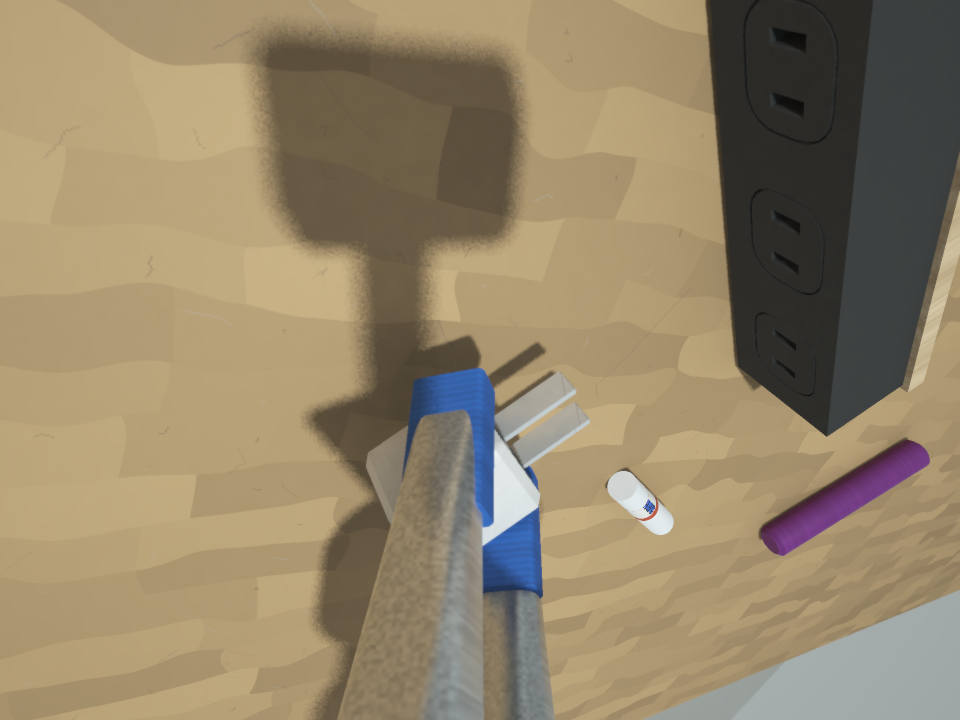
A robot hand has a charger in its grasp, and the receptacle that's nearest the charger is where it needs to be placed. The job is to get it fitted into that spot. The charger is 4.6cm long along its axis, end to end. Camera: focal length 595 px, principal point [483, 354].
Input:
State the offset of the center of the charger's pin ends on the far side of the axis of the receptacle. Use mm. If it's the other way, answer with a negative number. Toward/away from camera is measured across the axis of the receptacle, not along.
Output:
-3
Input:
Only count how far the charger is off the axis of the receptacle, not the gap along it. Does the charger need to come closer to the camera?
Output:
No.
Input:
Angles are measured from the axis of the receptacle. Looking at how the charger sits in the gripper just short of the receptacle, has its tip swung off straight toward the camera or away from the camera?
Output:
Its tip has swung 2° toward the camera.
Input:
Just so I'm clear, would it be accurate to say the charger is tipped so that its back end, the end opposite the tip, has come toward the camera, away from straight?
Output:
No
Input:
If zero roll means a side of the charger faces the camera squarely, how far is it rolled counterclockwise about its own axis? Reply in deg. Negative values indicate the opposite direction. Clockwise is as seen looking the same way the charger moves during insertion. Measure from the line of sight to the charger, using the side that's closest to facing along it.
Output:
35
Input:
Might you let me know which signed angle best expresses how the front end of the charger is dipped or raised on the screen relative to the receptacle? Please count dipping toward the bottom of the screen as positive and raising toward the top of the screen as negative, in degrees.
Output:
-2°
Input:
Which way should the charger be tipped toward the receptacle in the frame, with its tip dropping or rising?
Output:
dropping
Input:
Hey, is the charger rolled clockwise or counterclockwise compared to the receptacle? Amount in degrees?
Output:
Clockwise, 3°
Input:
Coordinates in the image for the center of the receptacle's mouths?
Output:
[785, 243]
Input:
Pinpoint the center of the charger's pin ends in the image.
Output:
[576, 396]
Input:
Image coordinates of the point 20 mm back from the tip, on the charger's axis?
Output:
[502, 448]
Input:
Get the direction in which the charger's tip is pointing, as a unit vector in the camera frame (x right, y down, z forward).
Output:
[0.82, -0.57, 0.04]
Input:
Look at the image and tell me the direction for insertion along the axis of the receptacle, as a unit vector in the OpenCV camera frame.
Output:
[0.84, -0.54, 0.07]
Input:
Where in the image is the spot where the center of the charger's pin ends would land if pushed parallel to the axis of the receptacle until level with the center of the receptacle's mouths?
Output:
[800, 249]
